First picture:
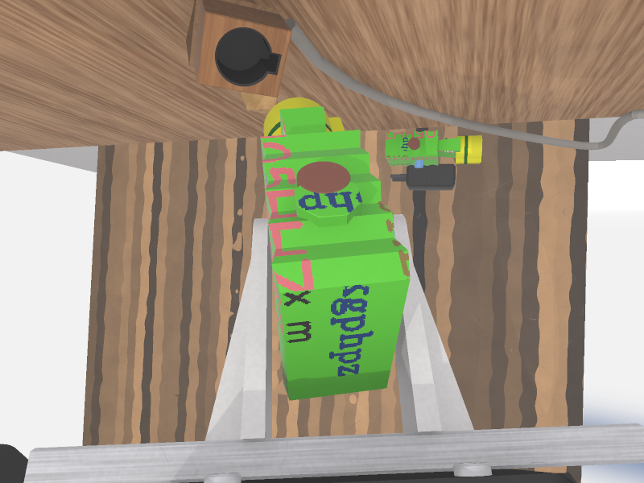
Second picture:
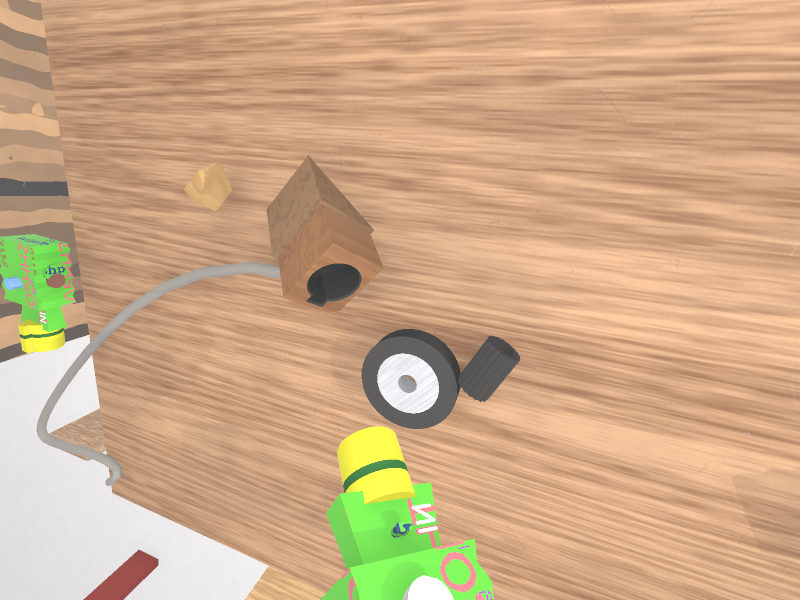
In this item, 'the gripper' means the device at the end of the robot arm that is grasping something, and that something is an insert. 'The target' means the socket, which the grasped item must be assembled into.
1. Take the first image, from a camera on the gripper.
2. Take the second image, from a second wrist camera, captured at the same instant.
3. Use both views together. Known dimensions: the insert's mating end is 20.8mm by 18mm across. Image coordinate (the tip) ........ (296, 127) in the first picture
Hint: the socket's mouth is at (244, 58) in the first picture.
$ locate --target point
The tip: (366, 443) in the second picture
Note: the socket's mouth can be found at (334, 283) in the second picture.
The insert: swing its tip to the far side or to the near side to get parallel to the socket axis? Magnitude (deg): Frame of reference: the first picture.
1 degree to the far side
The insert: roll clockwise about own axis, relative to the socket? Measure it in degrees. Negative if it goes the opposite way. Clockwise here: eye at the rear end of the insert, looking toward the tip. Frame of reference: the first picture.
-16
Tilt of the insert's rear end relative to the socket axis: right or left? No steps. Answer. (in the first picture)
Left
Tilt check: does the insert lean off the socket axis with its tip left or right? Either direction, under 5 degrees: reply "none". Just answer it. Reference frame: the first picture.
Right
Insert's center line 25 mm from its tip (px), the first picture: (307, 181)
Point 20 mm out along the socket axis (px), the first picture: (252, 77)
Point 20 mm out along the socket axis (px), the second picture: (345, 324)
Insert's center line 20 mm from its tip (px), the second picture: (385, 515)
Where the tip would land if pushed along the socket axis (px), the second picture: (330, 294)
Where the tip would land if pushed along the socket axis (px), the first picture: (260, 55)
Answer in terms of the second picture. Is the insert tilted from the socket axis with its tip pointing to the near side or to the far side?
Far side
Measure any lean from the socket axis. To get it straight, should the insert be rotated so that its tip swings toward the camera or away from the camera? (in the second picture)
Toward the camera
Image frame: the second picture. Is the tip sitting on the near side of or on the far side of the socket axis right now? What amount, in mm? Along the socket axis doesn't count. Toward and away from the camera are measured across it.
5.5 mm to the far side
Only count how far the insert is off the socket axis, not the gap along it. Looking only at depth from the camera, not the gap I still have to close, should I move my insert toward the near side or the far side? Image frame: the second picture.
Toward the near side.
